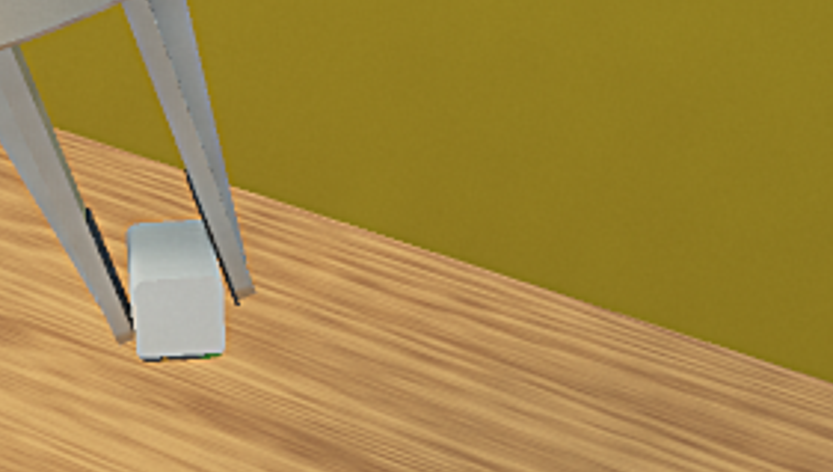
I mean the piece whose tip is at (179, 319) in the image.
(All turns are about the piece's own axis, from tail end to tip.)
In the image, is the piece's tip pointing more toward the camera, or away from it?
toward

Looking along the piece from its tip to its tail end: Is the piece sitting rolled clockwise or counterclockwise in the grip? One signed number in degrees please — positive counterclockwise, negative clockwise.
-18

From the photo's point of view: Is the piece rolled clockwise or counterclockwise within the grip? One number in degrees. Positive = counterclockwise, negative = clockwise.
-18
